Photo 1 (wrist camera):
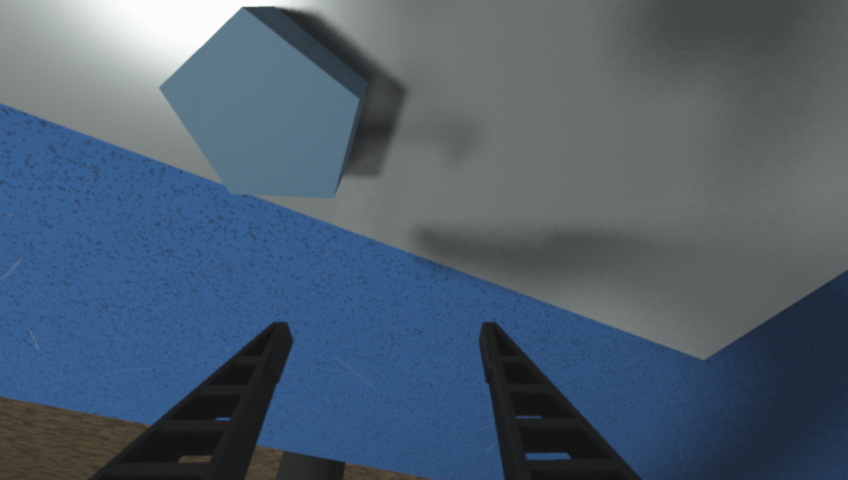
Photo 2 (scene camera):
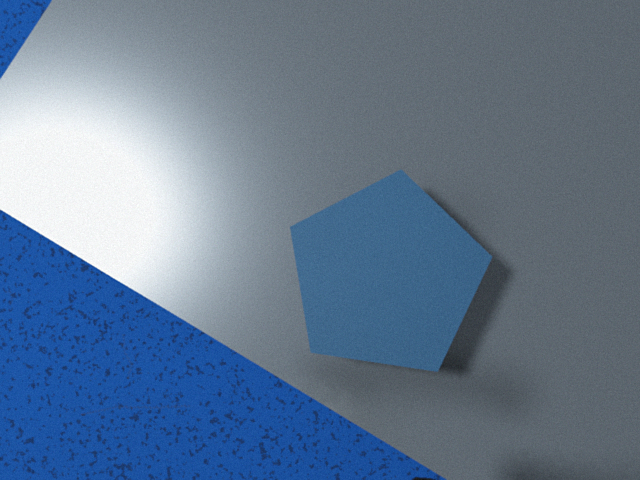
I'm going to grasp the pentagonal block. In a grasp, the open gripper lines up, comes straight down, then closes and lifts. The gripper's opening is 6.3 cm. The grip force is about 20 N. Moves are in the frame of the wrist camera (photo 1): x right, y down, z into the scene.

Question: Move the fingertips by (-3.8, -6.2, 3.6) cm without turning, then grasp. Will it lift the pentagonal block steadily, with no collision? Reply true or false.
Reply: true

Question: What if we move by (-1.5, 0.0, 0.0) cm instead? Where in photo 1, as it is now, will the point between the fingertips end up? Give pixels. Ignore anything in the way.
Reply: (340, 331)

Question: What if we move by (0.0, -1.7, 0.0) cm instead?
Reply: (386, 281)

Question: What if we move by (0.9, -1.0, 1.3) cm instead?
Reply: (414, 294)

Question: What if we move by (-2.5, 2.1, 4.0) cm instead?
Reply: (342, 352)

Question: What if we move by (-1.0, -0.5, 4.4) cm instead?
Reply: (376, 295)

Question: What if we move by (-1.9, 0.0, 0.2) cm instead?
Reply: (331, 330)

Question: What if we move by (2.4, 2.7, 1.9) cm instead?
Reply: (452, 387)
